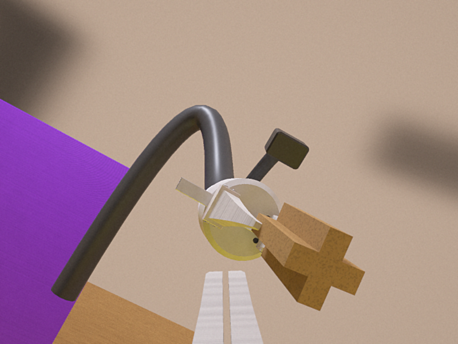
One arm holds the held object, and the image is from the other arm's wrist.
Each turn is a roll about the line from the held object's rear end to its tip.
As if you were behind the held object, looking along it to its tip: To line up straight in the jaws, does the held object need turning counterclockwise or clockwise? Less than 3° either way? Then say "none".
Counterclockwise

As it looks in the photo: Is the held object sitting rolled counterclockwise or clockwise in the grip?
Counterclockwise

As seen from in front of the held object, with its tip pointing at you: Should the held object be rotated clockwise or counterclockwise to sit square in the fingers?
Clockwise
